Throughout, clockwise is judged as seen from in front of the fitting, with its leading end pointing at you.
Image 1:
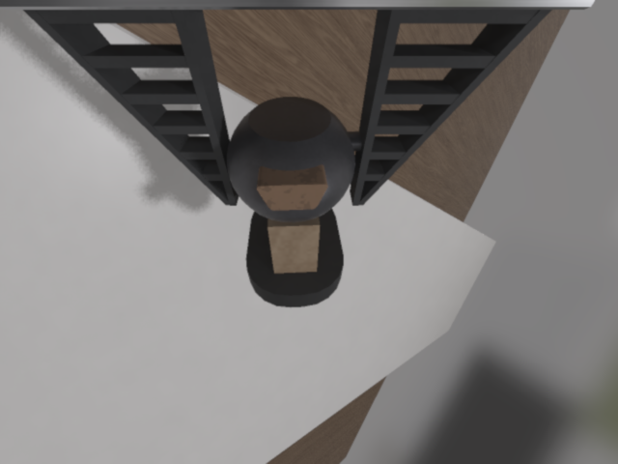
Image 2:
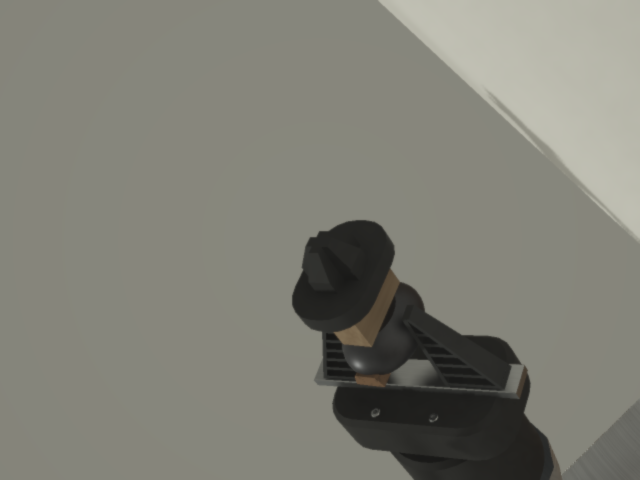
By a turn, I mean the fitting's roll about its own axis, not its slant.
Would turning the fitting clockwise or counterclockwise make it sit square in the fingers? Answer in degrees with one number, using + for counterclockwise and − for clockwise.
3
